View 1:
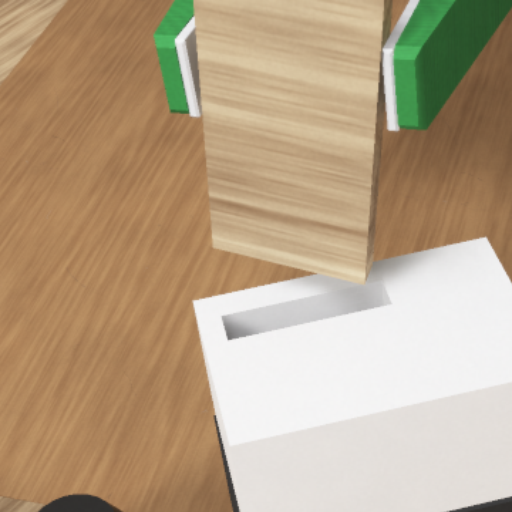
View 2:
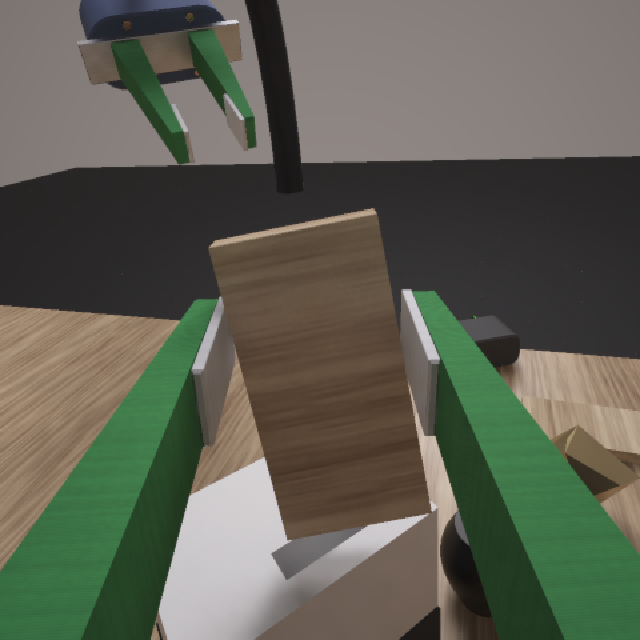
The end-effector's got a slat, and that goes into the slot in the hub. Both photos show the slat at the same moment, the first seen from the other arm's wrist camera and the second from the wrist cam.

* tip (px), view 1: [292, 256]
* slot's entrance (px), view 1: [306, 310]
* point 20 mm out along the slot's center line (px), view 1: [297, 235]
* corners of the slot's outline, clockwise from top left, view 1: [220, 315], [382, 280], [392, 304], [227, 340]
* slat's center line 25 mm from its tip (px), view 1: [292, 168]
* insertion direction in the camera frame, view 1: [0.10, 0.69, 0.72]
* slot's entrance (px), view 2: [341, 525]
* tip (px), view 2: [358, 517]
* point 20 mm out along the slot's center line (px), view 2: [335, 462]
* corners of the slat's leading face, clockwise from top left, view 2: [289, 520], [426, 494], [432, 513], [287, 541]
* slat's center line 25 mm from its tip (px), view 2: [337, 424]
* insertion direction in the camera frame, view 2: [0.07, 0.94, 0.32]
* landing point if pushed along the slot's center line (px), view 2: [360, 546]
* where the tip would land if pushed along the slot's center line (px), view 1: [296, 289]
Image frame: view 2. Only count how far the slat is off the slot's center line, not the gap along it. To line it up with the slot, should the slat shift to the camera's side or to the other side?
the other side
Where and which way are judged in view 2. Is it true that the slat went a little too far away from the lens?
No
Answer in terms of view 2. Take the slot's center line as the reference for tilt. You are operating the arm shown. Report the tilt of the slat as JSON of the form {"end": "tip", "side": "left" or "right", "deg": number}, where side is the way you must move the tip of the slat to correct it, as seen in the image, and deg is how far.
{"end": "tip", "side": "left", "deg": 7}
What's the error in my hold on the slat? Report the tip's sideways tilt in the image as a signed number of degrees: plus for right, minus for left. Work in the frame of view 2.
7°
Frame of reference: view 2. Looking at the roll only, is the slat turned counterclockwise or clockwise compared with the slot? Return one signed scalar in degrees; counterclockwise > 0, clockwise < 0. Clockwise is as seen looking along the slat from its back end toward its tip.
-32
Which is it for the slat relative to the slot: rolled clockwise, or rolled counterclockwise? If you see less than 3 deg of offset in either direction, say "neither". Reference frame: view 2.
clockwise
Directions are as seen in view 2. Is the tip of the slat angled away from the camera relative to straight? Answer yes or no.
no
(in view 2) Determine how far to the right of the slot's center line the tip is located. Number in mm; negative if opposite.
4.3
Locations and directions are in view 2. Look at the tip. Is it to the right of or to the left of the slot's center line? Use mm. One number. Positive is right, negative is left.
4.3
